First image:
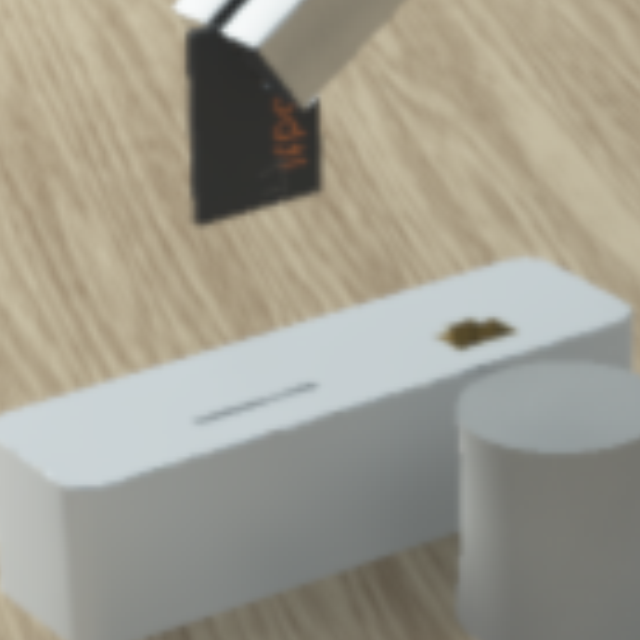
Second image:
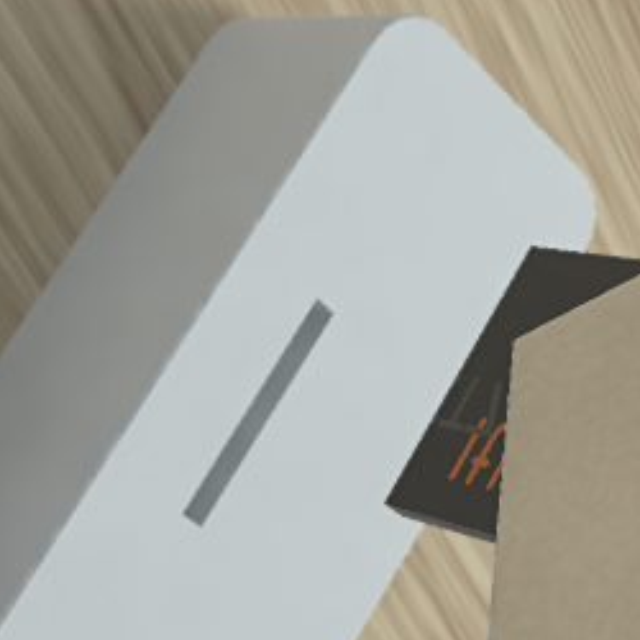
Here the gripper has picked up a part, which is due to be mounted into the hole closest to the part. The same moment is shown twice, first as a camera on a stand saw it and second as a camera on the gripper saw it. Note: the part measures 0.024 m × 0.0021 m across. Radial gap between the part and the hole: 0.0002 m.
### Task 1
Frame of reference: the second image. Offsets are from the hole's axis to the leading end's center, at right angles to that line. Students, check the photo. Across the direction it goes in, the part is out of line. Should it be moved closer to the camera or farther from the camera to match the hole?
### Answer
Farther

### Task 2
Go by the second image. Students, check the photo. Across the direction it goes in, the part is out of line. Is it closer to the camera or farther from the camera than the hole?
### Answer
Closer

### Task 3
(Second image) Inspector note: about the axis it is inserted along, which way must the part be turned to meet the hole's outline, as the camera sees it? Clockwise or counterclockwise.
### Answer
clockwise

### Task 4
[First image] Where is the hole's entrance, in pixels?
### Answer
x=256, y=403

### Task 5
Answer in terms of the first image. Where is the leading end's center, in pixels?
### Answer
x=257, y=208

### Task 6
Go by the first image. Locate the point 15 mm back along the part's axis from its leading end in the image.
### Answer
x=255, y=119

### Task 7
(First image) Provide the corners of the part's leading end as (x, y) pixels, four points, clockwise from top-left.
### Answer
x=192, y=223, x=314, y=188, x=322, y=192, x=199, y=227

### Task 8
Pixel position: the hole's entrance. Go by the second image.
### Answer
x=259, y=411

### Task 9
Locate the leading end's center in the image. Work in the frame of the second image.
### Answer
x=465, y=379

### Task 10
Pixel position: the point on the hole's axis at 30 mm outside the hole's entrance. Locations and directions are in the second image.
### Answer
x=450, y=454

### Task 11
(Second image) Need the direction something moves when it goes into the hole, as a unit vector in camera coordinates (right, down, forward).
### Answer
[-0.68, -0.17, 0.71]

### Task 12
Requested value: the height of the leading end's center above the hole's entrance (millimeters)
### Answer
38.4

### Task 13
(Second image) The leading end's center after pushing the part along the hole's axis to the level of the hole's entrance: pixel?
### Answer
x=212, y=333

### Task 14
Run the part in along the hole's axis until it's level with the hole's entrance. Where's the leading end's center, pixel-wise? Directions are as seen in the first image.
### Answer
x=267, y=425

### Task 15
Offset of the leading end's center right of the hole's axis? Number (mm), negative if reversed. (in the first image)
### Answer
1.8

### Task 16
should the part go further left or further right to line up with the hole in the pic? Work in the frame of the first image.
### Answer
further left
